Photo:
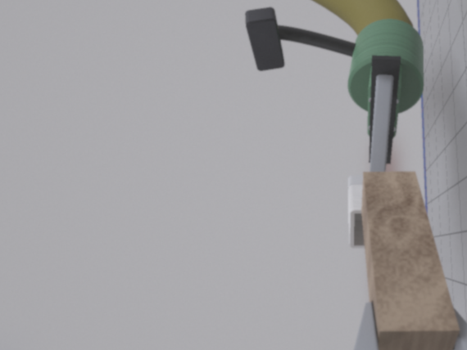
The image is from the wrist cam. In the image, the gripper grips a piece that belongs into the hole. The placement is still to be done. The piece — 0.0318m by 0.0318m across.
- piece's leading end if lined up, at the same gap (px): [377, 230]
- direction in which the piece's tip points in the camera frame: [-0.01, -0.62, 0.79]
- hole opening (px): [377, 229]
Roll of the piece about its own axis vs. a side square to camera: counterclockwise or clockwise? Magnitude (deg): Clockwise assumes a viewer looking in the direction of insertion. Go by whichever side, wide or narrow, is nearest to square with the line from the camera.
clockwise, 11.6°
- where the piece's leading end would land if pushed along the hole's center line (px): [387, 190]
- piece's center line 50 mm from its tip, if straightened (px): [397, 252]
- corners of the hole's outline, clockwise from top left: [354, 213], [403, 212], [398, 245], [353, 245]
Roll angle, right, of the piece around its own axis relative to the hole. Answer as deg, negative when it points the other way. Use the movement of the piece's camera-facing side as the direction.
0.6
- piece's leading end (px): [387, 191]
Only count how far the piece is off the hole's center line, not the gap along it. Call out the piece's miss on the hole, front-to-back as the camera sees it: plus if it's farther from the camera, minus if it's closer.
-34.8 mm
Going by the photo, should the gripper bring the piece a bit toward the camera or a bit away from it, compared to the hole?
A bit away from the camera, 34.8 mm.
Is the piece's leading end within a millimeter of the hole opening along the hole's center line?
yes
